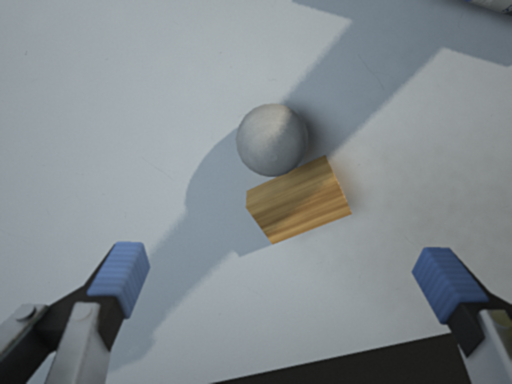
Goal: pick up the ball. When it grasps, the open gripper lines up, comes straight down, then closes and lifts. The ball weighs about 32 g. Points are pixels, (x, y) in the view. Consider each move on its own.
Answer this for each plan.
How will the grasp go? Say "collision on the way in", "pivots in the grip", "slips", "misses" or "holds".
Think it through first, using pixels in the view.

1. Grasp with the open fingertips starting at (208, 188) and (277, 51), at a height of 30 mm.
Way in: clear.
The fingers overlap it by 7 mm from their tips.
They meet a corner or a slope.
That's too steep for friction to hold.
Answer: slips

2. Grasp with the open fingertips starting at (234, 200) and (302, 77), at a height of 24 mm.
Way in: clear.
The fingers overlap it by 23 mm from their tips.
Width at the pads: 46 mm
Once gripped, the pads press on it about 5° from head-on.
Weight: about 32 g
Center of mass: (271, 141), 3 mm horizontally from the middle of where it's gripped
The pads can hold that.
Answer: holds

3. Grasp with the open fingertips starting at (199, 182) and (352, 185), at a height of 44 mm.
Way in: clear.
Between the pads: nothing. They close 2 mm short of it.
Answer: misses

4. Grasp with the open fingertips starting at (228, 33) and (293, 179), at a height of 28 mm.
Way in: clear.
The fingers overlap it by 19 mm from their tips.
Width at the pads: 44 mm
Once gripped, the pads press on it about 10° from head-on.
Weight: about 32 g
Center of mass: (271, 141), 3 mm horizontally from the middle of where it's gripped
The pads can hold that.
Answer: holds

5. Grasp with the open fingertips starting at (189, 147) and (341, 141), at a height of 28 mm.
Way in: clear.
The fingers overlap it by 18 mm from their tips.
Width at the pads: 45 mm
Once gripped, the pads press on it about 10° from head-on.
Weight: about 32 g
Center of mass: (271, 141), 1 mm horizontally from the middle of where it's gripped
The pads can hold that.
Answer: holds

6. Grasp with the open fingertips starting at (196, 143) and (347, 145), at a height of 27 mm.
Way in: clear.
The fingers overlap it by 20 mm from their tips.
Width at the pads: 45 mm
Once gripped, the pads press on it about 10° from head-on.
Weight: about 32 g
Center of mass: (271, 141), 1 mm horizontally from the middle of where it's gripped
The pads can hold that.
Answer: holds
